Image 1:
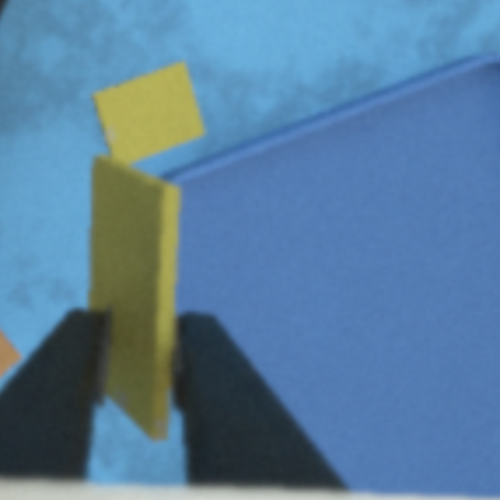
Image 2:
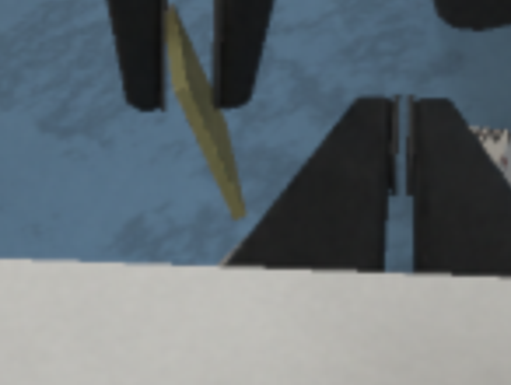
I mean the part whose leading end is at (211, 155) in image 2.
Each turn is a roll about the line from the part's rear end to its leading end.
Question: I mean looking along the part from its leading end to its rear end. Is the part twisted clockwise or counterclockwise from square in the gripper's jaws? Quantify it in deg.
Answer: Counterclockwise, 23°
